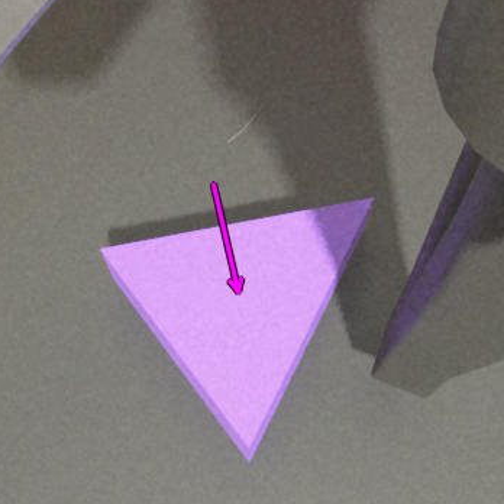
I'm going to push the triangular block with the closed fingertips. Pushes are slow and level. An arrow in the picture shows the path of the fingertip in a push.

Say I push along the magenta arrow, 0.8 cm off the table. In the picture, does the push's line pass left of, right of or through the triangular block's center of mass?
Through it

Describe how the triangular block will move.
It slides along with almost no turn.
